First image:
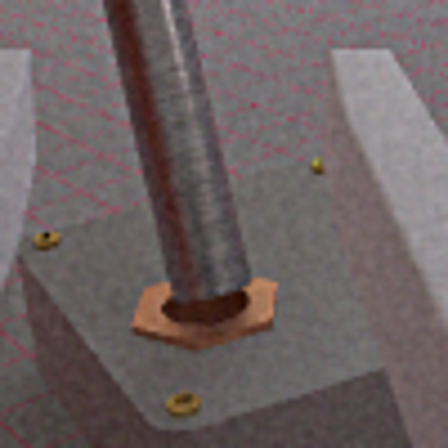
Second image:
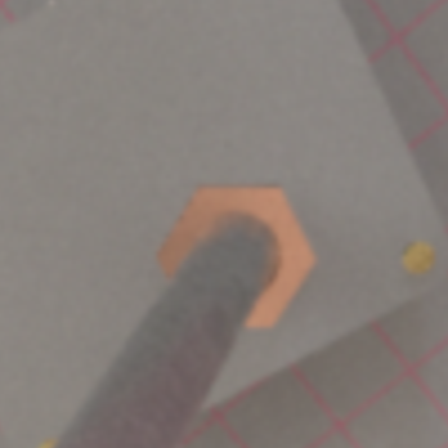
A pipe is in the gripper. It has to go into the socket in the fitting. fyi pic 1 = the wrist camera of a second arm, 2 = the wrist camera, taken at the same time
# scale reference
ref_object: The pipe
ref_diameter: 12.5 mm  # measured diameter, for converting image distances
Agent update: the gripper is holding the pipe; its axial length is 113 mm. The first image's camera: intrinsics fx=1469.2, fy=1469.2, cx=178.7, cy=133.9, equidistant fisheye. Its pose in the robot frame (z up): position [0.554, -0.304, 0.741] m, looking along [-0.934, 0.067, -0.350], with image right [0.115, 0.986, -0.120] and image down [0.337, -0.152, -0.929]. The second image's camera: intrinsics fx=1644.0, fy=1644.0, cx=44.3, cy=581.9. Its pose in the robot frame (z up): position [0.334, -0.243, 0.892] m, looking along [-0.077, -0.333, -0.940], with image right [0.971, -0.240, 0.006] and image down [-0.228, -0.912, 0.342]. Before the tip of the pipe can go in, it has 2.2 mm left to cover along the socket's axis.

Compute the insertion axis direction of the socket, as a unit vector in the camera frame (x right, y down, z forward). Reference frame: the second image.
[-0.01, -0.34, 0.94]

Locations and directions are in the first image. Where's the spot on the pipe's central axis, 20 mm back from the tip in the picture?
[182, 163]

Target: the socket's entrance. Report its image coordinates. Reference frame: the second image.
[236, 258]

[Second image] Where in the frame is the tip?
[237, 251]

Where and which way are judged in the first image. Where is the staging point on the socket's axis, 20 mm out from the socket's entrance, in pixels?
[190, 184]

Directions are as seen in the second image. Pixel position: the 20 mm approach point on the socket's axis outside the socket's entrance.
[252, 280]

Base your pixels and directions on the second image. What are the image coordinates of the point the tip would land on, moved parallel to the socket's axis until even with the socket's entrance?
[236, 249]

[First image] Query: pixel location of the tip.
[212, 290]

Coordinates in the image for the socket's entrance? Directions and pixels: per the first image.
[205, 304]

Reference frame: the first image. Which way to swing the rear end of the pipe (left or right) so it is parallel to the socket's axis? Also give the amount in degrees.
right, 6°

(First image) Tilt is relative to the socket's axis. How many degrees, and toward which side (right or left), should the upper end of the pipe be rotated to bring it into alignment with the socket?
6° to the right

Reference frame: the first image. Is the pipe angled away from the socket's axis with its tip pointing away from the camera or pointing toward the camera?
toward

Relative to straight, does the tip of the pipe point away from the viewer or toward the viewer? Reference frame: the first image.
toward

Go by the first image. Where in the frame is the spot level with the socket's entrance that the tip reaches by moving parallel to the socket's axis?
[214, 303]

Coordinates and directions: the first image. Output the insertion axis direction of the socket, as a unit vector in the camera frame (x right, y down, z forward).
[0.12, 0.93, 0.35]

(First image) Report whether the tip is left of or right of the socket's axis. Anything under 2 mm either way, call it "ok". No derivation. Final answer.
ok

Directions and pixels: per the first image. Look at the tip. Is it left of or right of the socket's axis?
right
